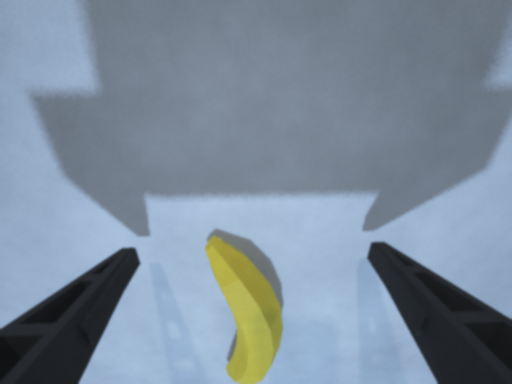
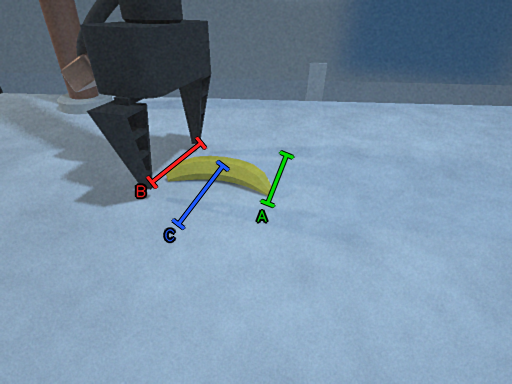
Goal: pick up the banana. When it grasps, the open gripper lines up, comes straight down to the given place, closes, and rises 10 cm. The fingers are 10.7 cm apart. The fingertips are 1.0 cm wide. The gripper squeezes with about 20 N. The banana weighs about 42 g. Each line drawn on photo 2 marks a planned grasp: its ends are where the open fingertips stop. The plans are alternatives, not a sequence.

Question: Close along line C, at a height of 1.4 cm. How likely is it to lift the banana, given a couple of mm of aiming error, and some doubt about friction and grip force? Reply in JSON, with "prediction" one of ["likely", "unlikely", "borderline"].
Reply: {"prediction": "unlikely"}

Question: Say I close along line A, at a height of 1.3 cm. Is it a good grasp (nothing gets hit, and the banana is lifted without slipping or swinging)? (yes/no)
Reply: no

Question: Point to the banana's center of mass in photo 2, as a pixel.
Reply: (222, 171)
